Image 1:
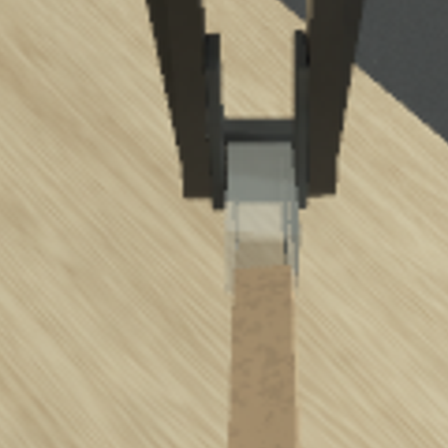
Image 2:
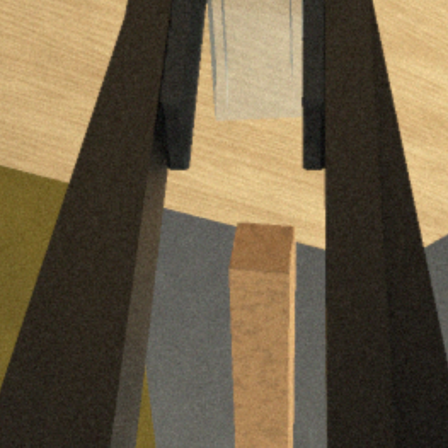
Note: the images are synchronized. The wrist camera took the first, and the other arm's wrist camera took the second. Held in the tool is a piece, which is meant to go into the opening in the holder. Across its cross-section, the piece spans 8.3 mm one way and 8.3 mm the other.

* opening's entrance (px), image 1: (262, 263)
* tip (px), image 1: (265, 288)
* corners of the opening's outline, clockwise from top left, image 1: (236, 240), (289, 241), (287, 285), (234, 284)
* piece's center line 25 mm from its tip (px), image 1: (265, 412)
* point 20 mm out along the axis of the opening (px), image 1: (265, 339)
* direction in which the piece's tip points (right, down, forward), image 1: [0.00, -0.53, 0.85]
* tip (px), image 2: (263, 246)
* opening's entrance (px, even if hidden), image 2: (260, 89)
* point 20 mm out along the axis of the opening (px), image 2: (264, 196)
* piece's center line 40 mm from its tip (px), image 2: (264, 413)
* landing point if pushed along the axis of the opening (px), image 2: (258, 136)
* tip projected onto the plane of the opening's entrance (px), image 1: (261, 214)
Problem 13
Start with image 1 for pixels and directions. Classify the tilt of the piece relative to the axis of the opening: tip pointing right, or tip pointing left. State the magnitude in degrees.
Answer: right, 2°
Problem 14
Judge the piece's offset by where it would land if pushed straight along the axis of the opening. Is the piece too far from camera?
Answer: No
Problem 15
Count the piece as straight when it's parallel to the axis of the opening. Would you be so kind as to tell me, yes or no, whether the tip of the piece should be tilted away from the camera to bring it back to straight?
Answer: Yes
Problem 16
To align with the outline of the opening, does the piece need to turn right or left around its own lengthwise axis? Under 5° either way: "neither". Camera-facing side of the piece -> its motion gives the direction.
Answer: right
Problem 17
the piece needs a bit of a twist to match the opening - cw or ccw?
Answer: cw
